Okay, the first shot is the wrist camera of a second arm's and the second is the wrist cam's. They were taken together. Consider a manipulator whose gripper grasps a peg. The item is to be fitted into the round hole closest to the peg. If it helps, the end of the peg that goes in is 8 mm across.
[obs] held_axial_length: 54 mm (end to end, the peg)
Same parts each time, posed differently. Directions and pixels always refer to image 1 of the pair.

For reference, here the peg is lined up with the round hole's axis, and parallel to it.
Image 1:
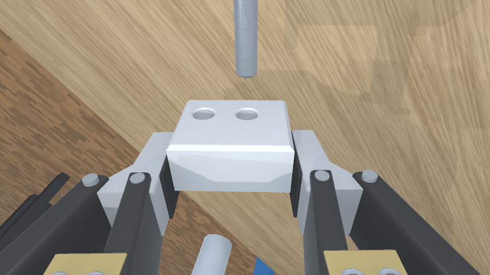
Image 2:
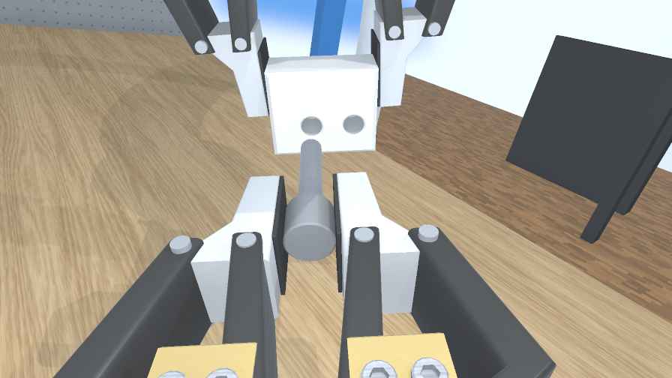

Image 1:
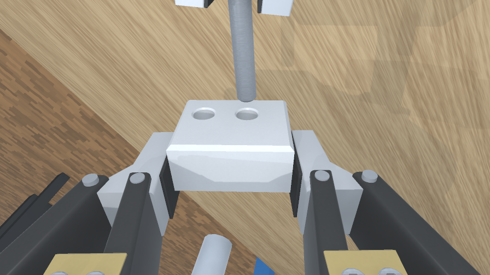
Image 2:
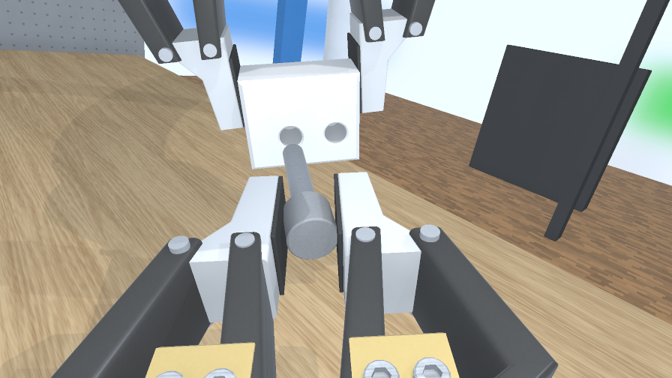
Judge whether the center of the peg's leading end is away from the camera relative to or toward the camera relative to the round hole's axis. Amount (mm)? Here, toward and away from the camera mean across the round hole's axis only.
Away, 3.8 mm
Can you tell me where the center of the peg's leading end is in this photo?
[246, 98]
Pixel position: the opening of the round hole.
[247, 113]
